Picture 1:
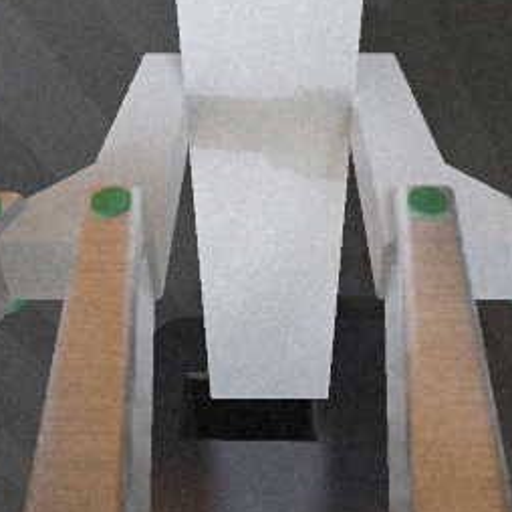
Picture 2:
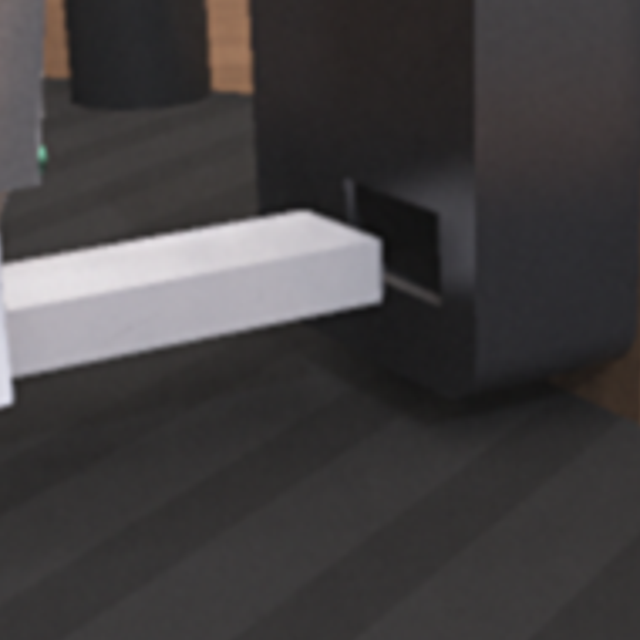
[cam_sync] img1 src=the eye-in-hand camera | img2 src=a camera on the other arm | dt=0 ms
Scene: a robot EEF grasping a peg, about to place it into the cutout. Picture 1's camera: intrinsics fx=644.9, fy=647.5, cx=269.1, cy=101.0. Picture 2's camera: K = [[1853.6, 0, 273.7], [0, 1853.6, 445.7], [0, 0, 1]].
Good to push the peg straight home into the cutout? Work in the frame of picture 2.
No. Shift the peg 5.1 mm closer to the camera. Then push it straight in.

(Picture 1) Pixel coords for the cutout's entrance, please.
(249, 405)

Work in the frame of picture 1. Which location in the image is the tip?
(269, 379)

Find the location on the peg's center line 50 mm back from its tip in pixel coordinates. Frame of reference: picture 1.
(269, 217)

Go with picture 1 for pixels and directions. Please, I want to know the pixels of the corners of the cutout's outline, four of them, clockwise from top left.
(189, 376), (311, 377), (314, 437), (182, 435)

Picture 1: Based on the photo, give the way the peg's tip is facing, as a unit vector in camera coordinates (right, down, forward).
[0.00, 0.83, 0.56]

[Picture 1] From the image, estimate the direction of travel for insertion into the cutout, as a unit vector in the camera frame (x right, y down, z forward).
[0.00, 0.83, 0.56]

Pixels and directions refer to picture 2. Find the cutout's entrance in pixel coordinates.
(391, 240)

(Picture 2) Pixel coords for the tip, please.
(347, 253)

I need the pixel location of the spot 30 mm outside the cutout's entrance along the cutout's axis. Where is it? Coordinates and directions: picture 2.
(238, 269)

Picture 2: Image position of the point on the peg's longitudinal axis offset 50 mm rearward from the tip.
(83, 304)

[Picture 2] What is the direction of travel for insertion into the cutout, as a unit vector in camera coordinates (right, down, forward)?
[0.88, -0.21, 0.42]

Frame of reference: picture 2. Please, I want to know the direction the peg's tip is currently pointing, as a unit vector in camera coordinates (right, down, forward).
[0.88, -0.21, 0.42]

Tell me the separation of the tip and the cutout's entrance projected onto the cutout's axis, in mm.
6.4 mm

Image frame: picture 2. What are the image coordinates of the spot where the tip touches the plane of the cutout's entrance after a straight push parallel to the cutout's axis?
(378, 247)

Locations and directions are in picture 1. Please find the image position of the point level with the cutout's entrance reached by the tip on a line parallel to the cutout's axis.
(269, 396)
